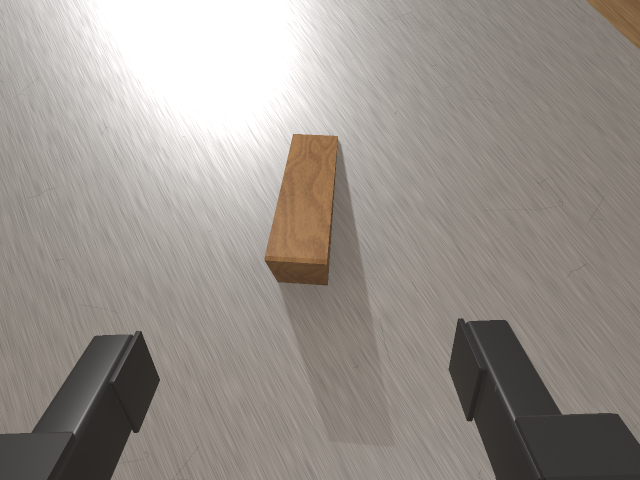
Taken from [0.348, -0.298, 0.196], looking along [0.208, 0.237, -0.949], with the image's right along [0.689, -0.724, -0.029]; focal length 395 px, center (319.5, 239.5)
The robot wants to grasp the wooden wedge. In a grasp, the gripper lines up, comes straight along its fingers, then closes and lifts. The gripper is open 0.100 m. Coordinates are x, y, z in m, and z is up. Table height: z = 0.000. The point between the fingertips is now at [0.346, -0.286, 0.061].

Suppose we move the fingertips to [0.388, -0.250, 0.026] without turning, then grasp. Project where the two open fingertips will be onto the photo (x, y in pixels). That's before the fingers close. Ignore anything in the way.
[208, 232] and [425, 223]

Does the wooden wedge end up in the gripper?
Yes

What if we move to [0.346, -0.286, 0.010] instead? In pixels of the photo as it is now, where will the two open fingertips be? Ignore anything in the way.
[201, 358] and [421, 350]

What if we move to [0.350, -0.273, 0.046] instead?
[157, 324] and [422, 313]

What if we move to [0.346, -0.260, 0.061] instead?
[105, 303] and [392, 291]

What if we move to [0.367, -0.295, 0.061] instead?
[217, 326] and [513, 314]
